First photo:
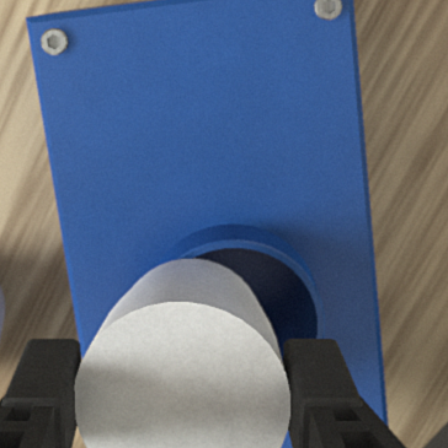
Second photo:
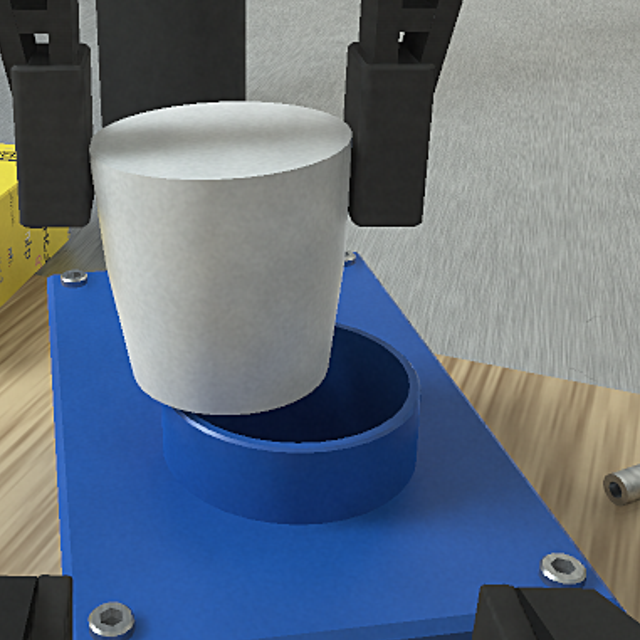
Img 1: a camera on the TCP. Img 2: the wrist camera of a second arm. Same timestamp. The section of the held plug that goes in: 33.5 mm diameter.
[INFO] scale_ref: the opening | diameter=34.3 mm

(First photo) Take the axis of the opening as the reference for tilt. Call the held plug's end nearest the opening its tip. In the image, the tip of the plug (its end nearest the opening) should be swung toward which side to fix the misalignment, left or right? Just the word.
left
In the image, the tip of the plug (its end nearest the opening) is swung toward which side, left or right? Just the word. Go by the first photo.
right
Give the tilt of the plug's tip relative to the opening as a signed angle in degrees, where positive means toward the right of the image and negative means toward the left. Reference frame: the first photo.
+2°
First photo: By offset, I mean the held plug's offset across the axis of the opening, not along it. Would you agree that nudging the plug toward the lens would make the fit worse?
Yes
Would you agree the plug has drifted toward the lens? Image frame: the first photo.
Yes
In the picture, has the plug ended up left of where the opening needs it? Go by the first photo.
Yes
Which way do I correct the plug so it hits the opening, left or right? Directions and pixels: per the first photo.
right
